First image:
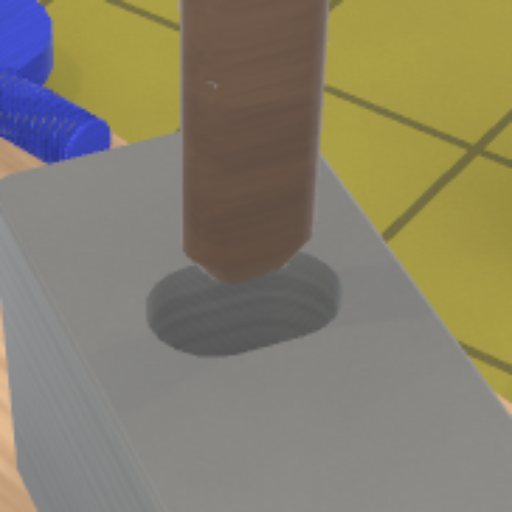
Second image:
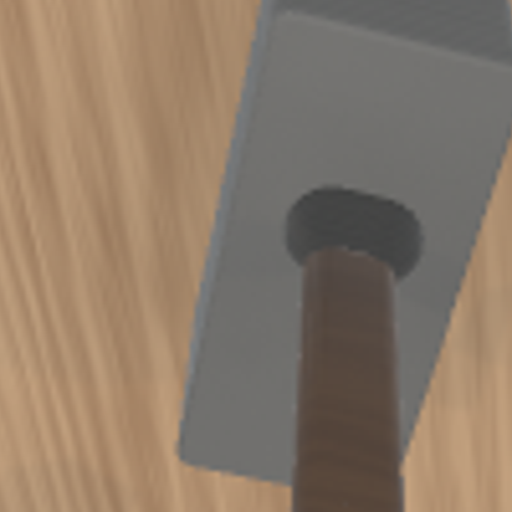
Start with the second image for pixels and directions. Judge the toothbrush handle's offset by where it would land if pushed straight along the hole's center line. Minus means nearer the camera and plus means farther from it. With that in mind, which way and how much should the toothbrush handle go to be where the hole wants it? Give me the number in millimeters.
-1.1 mm

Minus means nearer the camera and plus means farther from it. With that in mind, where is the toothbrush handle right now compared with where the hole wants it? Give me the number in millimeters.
+1.1 mm

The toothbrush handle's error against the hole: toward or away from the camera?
Away

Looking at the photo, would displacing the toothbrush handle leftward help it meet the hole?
No
